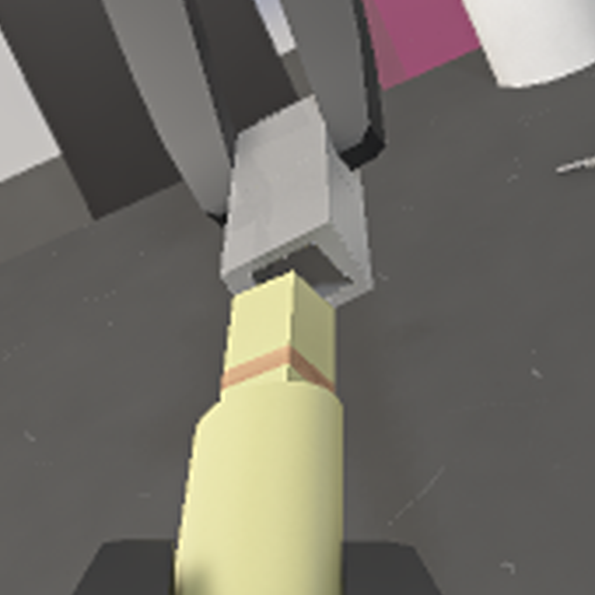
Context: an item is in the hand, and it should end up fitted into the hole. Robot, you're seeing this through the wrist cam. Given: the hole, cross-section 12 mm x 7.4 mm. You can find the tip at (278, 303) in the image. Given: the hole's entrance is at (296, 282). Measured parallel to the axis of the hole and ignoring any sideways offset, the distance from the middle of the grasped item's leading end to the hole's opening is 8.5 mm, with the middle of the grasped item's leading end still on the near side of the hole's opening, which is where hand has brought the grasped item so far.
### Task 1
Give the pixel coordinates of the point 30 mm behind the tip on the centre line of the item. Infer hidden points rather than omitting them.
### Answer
(262, 506)

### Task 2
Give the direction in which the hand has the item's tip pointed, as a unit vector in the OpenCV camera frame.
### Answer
[0.08, -0.43, 0.90]

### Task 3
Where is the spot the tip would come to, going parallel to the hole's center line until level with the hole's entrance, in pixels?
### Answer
(279, 266)

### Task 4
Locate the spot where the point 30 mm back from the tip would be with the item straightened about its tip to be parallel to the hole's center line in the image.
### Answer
(272, 473)

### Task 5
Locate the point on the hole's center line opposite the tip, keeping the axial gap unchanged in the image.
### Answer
(296, 319)

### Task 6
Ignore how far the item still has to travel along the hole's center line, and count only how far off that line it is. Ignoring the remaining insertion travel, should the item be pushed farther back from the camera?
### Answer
Yes.

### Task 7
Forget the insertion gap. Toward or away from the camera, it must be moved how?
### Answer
Away from the camera

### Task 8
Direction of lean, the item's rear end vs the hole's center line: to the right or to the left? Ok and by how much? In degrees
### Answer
left, 2°

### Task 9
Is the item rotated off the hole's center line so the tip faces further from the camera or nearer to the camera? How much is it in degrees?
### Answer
nearer, 7°

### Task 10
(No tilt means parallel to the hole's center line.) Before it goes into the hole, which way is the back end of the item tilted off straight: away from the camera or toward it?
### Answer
The back end is tilted 7° away from the camera.

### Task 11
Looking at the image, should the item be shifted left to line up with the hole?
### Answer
No

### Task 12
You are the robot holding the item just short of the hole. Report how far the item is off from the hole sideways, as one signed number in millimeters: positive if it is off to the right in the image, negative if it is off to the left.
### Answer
-2.1 mm
